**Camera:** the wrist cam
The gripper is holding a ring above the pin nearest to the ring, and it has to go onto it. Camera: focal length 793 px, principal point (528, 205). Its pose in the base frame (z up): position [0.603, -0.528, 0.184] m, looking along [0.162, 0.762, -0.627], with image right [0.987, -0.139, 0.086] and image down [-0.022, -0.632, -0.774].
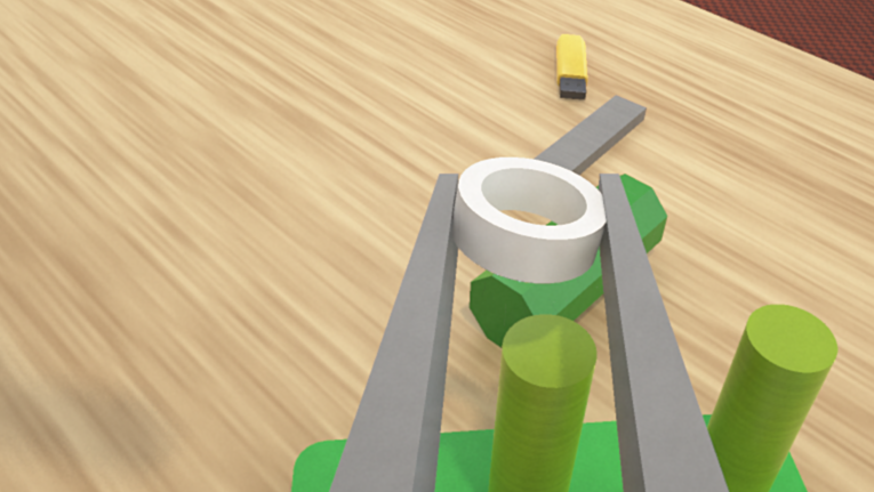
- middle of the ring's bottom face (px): (523, 238)
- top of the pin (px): (549, 349)
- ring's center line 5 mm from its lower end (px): (529, 216)
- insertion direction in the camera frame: [-0.09, 0.77, 0.63]
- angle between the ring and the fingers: 95.8°
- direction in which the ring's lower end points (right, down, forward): [-0.20, 0.84, 0.51]
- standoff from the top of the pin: 21.6 mm
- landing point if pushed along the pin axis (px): (515, 318)

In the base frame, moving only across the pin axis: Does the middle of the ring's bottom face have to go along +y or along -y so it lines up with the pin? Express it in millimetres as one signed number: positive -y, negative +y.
8.6

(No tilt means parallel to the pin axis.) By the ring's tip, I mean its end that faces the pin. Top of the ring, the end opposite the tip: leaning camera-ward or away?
Away

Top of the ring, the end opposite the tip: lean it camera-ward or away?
Camera-ward

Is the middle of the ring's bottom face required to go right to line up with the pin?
yes

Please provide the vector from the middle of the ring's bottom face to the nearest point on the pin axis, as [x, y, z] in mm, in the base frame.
[5.7, -8.6, 0.0]

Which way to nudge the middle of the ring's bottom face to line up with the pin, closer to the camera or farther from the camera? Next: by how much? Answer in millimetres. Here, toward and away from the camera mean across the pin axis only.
closer, 6.9 mm

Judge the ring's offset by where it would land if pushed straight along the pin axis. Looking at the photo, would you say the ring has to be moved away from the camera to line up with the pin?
No

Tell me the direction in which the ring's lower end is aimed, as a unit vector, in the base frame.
[-0.13, -0.12, -0.98]

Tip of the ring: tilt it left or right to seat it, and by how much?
Right by 5.8°

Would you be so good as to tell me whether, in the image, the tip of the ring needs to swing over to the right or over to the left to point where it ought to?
It needs to swing 5.8° over to the right.

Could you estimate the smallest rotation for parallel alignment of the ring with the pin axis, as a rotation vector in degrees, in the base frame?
[7, -8, 0]
